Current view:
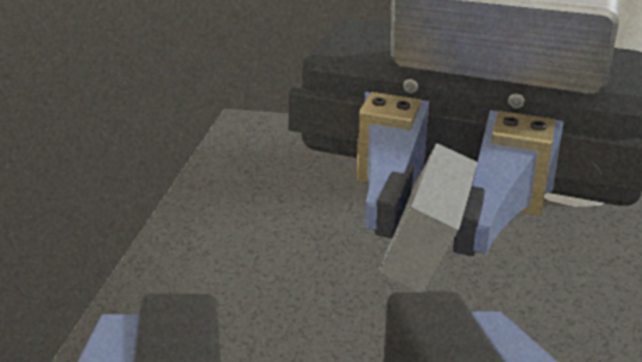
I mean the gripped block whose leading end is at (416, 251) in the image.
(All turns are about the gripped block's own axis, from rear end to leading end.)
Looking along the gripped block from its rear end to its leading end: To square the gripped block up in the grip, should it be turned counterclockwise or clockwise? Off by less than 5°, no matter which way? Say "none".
clockwise
